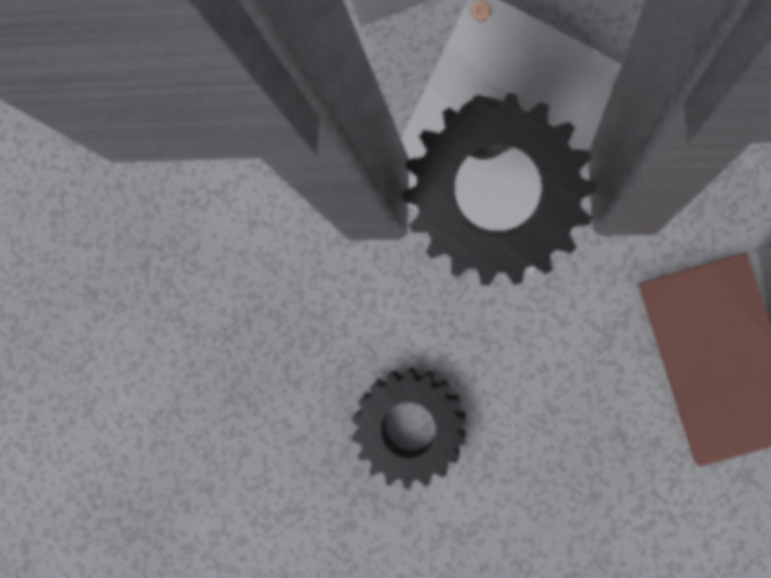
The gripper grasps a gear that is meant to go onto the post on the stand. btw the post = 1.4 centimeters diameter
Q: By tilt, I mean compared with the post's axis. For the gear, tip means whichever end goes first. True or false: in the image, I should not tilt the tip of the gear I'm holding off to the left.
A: True
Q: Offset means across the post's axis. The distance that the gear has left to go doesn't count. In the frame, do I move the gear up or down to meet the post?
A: up
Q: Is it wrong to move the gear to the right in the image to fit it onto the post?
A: Yes
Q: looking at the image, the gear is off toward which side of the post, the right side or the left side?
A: the right side
